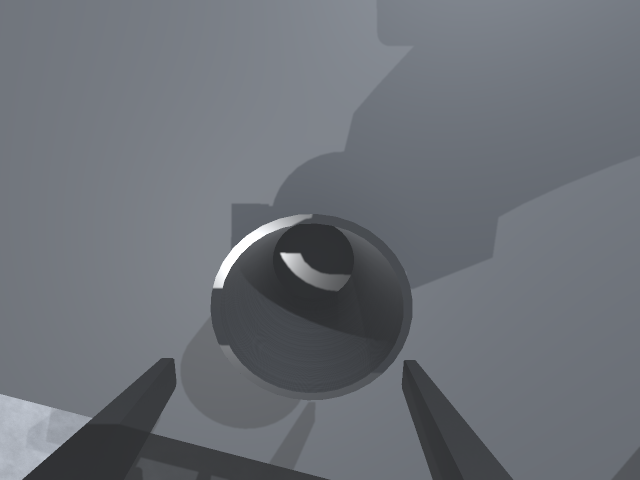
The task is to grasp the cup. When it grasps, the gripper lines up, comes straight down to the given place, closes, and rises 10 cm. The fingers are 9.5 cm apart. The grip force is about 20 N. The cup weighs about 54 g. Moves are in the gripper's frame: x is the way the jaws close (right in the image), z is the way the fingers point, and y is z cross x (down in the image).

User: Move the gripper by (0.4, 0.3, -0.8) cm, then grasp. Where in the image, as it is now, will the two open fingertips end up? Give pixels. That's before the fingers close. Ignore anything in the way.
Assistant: (177, 390) and (417, 392)

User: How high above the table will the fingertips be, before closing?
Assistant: 7.7 cm

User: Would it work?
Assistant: No.

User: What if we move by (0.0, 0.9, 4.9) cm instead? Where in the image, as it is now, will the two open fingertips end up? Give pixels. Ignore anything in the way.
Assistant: (212, 330) and (379, 332)

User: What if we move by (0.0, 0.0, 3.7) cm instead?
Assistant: (204, 327) and (385, 329)

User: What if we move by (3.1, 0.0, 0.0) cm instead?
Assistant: (250, 371) and (475, 373)

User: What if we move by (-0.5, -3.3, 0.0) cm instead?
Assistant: (155, 297) and (396, 300)
